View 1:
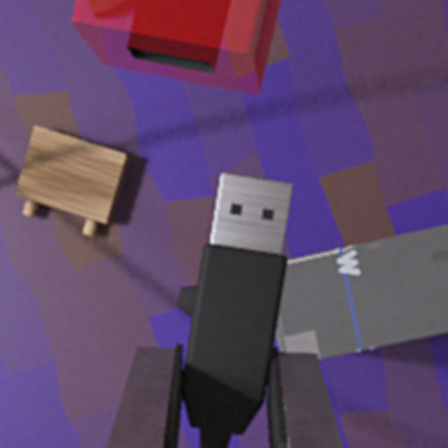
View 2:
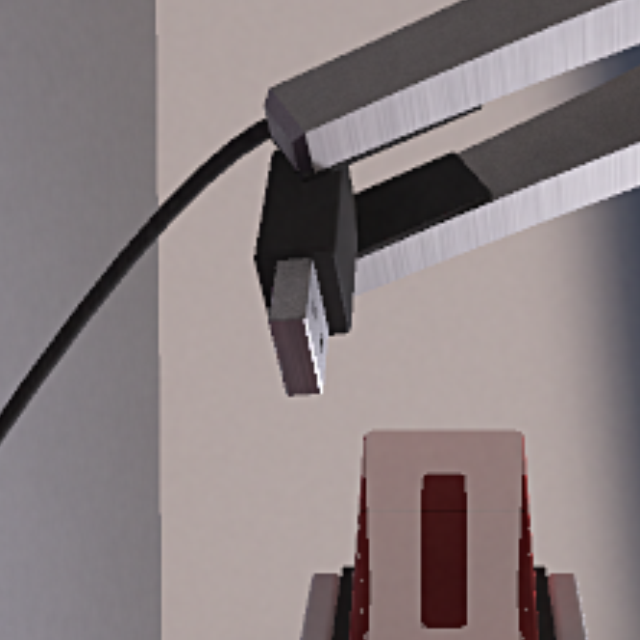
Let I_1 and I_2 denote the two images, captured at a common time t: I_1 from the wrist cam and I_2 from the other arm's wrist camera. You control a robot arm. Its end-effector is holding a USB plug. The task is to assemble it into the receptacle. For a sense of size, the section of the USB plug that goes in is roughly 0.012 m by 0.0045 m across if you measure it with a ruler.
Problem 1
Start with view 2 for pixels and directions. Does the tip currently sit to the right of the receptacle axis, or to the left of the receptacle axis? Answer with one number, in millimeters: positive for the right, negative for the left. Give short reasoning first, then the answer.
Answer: Tip at [295, 358], receptacle at [443, 514]
Gap along the axis ≈ 11.4 mm
Pushed straight in, it lands at [287, 419]
Its miss has a component of 163.0 px to the left
Scale that way ≈ 8.7 px/mm
Offset = 163.0 / 8.7 = 18.7 mm
Answer: -18.7
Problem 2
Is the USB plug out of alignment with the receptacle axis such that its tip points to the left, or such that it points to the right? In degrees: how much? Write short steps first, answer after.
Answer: Tip at [295, 358]
30 mm back along its center line: [312, 215]
If it were straight, that would be at [315, 228]
The difference has a component of 2.8 px to the left
At about 7.38 px/mm, that's 2.8 / 7.38 = 0.4 mm
Its rear end leans asin(0.4 / 30) = 1° that way, so its tip points to the right
Answer: right, 1 degree
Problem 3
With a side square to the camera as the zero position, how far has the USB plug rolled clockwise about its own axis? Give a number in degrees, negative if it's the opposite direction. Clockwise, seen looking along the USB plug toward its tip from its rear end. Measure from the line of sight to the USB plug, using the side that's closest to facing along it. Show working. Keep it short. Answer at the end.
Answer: Across its tip, its midline runs from [277, 360] to [314, 357]
Square to the camera, that would run from [277, 356] to [314, 360]
So it's rolled about 16° clockwise
Answer: +16
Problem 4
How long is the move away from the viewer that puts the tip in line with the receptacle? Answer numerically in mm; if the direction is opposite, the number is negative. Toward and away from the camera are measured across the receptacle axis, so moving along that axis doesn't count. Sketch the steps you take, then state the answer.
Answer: View 2: tip at [295, 358], receptacle at [443, 514]
View 1: tip at [257, 179], receptacle at [171, 60]
Let g be the gap along the axis, d the offset away from view 2's camera, and s the offset to the right in view 2
s ≈ -18.7 mm
In view 2 it looks 18.3 mm out along the axis: 0.68 g - 0.73 d - 0.06 s = 18.3
In view 1 it looks 14.7 mm out along the axis: 0.96 g + 0.09 d - 0.26 s = 14.7
Solving: g = 11.5 mm, d = -12.9 mm
Answer: +12.9
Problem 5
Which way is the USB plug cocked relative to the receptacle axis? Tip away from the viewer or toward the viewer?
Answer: away
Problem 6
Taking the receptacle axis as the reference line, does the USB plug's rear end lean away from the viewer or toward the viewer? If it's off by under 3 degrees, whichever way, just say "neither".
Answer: toward
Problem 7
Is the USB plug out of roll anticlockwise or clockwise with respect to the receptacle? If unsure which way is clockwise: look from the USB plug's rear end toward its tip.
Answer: clockwise
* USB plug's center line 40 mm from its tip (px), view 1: [218, 414]
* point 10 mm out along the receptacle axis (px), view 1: [156, 128]
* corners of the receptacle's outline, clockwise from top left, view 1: [125, 46], [210, 62], [215, 74], [133, 58]
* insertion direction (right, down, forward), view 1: [0.22, -0.97, -0.05]
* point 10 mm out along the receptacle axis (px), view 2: [443, 459]
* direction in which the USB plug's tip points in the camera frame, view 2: [0.01, 0.65, -0.76]
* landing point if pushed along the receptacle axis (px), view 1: [272, 112]
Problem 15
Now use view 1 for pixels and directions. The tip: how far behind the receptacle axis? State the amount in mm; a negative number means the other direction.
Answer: +14.9
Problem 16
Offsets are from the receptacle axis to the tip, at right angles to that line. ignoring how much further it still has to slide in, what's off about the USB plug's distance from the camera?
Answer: it's too far
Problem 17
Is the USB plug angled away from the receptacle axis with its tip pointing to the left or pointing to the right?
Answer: left
